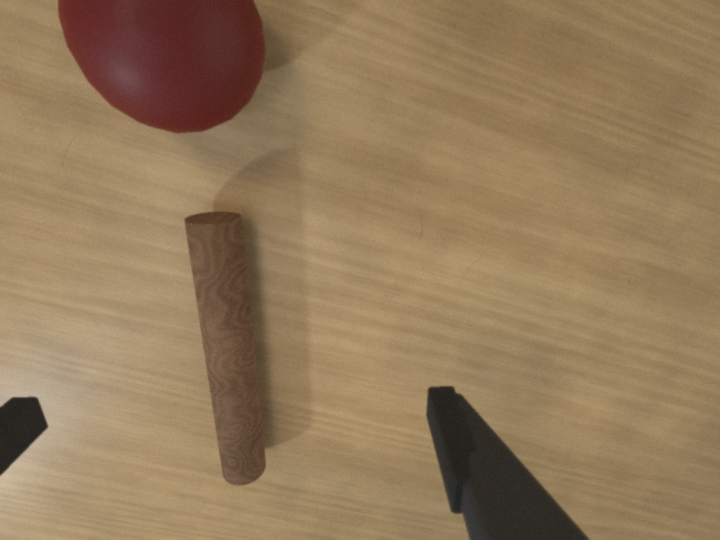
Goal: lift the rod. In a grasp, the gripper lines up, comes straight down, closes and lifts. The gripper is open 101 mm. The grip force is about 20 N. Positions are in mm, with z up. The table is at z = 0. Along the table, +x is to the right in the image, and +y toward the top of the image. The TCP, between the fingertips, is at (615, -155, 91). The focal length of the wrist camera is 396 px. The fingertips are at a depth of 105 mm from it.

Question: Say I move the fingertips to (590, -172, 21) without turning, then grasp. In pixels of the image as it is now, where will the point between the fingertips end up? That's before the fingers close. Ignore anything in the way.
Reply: (225, 331)

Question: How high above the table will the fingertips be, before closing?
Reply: 21 mm

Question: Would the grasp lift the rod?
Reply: No.
